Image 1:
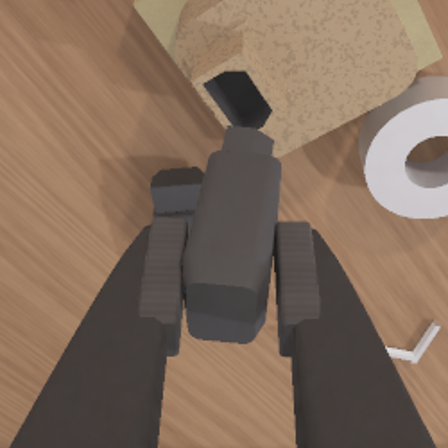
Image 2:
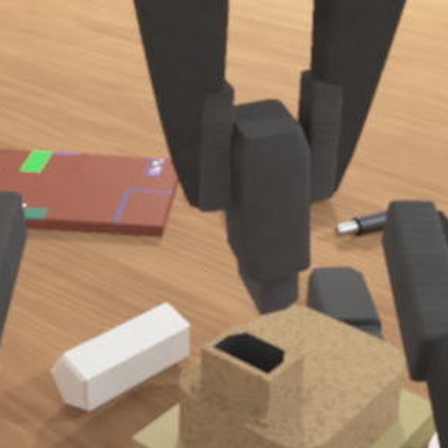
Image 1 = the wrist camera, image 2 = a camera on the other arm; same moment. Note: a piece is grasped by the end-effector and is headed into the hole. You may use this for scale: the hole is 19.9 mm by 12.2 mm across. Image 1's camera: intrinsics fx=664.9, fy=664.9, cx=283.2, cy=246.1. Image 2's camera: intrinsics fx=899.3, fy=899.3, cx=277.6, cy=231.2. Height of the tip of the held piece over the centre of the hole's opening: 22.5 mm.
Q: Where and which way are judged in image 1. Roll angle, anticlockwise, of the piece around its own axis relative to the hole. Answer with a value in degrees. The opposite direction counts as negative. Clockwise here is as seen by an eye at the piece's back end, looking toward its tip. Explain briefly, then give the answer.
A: Across its tip, its midline runs from [226, 156] to [272, 161]
Matched to the hole, that would run from [230, 167] to [269, 150]
So it's rolled about 34° clockwise
Answer: -34
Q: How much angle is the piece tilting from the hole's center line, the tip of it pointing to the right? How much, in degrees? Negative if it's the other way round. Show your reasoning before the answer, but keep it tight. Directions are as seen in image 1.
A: Tip at [249, 158]
50 mm back along its center line: [222, 308]
If it were straight, that would be at [251, 296]
The difference has a component of 29.5 px to the left
At about 5.01 px/mm, that's 29.5 / 5.01 = 5.9 mm
Its back end leans asin(5.9 / 50) = 7° that way, so its tip points to the right
Answer: 7
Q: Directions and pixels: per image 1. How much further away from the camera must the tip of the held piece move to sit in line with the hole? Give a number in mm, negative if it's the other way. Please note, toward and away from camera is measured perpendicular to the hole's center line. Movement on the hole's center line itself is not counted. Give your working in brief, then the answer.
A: Image 1: tip at [249, 158], hole at [240, 101]
Image 2: tip at [269, 289], hole at [252, 350]
Let g be the gap along the axis, d the offset away from image 1's camera, and s the offset to the right in image 1
s ≈ 2.3 mm
In image 1 it looks 14.2 mm out along the axis: 0.47 g + 0.88 d - 0.01 s = 14.2
In image 2 it looks 16.5 mm out along the axis: 0.81 g - 0.54 d + 0.22 s = 16.5
Solving: g = 22.5 mm, d = 4.1 mm
Answer: -4.1
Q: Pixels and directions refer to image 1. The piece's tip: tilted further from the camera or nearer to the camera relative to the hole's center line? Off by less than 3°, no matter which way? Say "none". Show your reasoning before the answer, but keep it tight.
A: If it were straight, the piece would be seen about 33° from end-on
It's seen about 38° from end-on
Its back end leans 38 - 33 = 5° further from the camera, so its tip points nearer to the camera
Answer: Nearer
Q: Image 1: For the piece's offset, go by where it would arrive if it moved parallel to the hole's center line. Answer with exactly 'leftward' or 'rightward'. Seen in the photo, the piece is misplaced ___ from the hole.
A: rightward
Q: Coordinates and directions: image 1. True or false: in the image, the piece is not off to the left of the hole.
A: True
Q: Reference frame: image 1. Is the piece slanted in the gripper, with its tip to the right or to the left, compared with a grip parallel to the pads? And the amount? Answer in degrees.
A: 7° right
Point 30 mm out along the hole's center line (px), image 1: [240, 160]
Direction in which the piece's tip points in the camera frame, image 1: [0.07, -0.70, 0.71]
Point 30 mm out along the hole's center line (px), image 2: [257, 259]
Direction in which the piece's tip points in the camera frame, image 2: [0.03, 0.82, 0.57]
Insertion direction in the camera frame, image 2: [-0.06, 0.88, 0.47]
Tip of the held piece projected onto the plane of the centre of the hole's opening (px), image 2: [265, 357]
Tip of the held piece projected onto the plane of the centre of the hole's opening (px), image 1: [249, 115]
